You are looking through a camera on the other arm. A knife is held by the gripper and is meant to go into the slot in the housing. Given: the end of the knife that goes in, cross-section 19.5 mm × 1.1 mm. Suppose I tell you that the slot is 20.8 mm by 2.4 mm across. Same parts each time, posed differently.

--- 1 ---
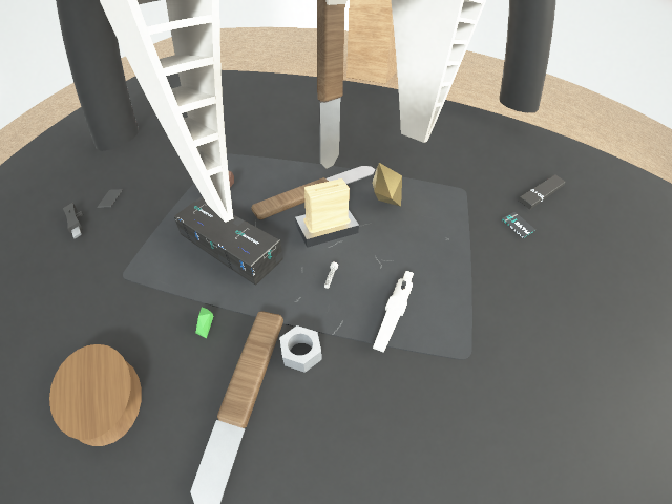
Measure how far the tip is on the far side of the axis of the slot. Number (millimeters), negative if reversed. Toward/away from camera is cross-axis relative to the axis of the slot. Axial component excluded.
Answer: 2.3
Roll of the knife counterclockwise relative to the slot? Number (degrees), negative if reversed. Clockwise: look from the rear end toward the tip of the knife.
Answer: 21
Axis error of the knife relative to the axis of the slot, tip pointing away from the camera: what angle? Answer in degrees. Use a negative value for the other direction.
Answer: 0
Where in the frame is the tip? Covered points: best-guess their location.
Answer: (329, 166)
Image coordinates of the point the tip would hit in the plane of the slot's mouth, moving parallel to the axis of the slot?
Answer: (329, 186)
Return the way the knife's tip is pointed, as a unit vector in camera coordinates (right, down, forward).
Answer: [-0.02, 0.68, 0.74]

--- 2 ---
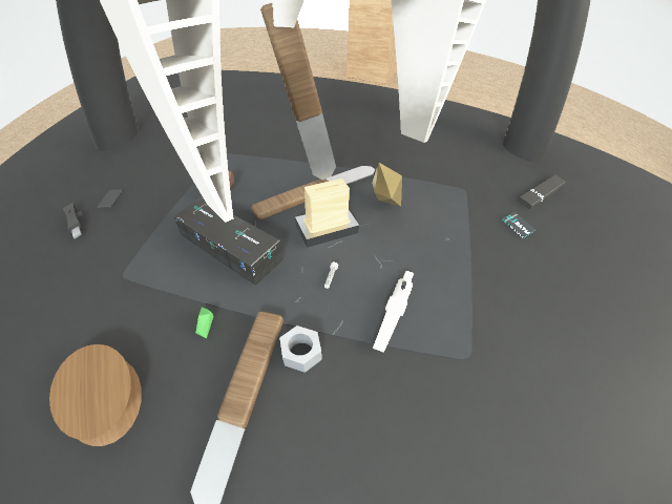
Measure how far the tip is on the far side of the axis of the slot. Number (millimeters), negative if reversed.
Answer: 0.0
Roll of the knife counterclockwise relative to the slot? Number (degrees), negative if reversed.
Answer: -4
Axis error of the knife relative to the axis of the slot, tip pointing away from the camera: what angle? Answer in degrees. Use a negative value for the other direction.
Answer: 5
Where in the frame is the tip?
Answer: (326, 178)
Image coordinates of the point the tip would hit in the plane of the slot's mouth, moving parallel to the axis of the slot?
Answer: (326, 187)
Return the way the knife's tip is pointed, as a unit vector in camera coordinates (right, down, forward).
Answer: [0.19, 0.60, 0.78]

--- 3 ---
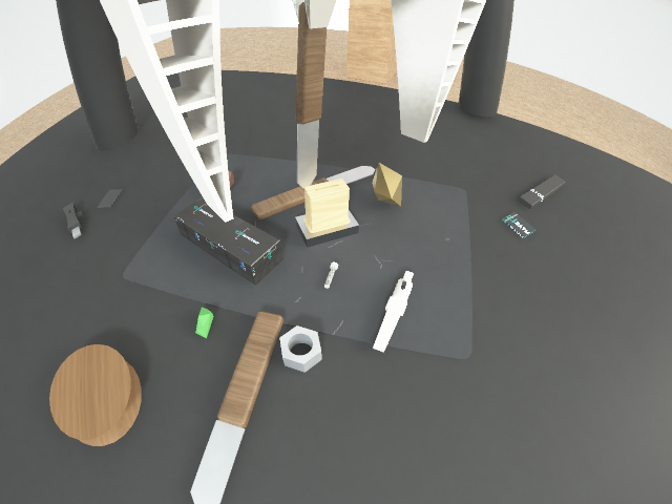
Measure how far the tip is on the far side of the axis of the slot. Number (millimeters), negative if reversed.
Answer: -3.2
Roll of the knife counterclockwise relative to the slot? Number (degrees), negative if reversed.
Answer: 20
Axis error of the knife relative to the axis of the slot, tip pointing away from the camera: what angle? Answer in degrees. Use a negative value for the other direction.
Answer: -1
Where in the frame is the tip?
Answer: (306, 186)
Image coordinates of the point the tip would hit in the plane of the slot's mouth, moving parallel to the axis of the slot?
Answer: (306, 190)
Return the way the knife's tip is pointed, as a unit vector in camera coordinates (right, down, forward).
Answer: [-0.07, 0.69, 0.72]

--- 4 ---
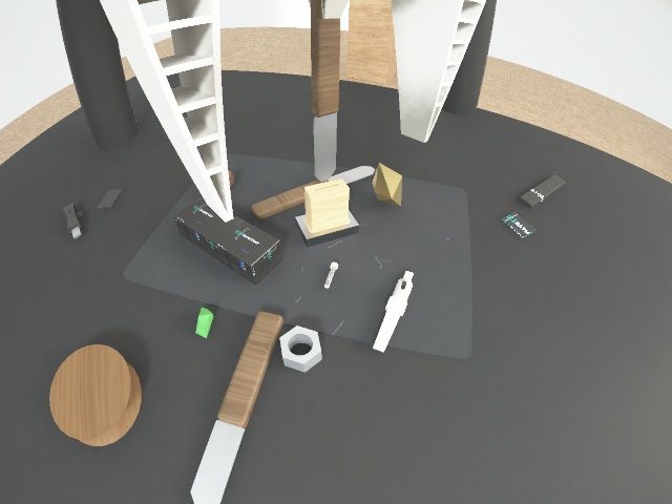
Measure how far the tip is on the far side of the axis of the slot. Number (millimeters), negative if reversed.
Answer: -4.4
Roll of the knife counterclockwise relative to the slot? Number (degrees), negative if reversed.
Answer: 13
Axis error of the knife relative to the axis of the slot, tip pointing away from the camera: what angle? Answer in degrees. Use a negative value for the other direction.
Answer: 0
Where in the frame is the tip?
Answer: (325, 180)
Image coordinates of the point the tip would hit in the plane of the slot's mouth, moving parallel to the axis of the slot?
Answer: (325, 190)
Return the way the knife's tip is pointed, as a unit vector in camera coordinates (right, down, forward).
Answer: [-0.02, 0.68, 0.74]

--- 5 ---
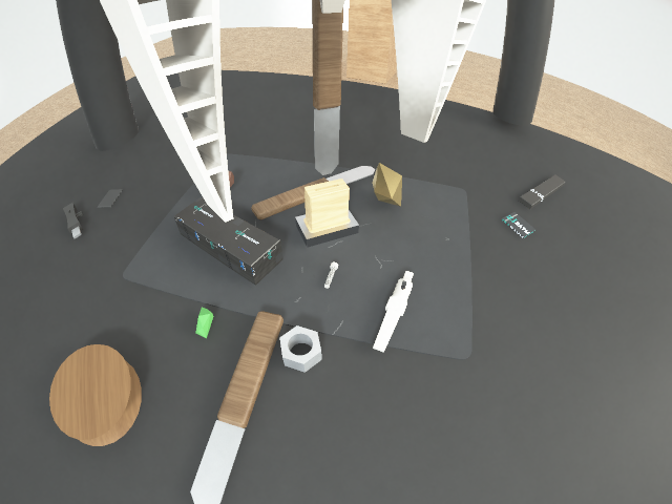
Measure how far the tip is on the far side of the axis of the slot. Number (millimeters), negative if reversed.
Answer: 0.0
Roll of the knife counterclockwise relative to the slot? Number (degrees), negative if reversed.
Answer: 0
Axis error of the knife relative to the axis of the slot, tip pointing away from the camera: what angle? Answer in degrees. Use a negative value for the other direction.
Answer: 0
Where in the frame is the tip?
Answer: (326, 174)
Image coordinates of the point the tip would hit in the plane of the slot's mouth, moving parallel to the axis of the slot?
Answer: (326, 187)
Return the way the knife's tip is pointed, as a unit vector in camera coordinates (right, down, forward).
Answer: [-0.02, 0.68, 0.74]

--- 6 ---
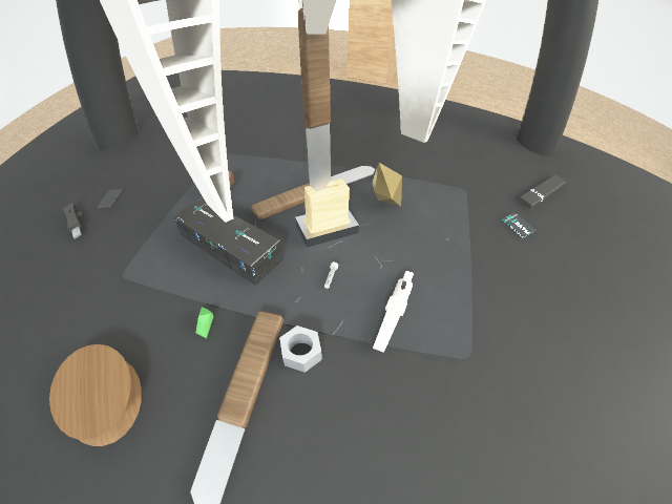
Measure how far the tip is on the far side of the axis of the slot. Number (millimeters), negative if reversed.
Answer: -3.7
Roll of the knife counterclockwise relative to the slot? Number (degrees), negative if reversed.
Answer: 9
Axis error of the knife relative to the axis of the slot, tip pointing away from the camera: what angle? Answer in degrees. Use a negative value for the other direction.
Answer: -1
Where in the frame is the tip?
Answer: (320, 190)
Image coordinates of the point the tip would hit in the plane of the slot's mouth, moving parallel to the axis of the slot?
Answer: (320, 190)
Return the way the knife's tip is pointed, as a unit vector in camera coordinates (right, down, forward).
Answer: [0.01, 0.69, 0.72]
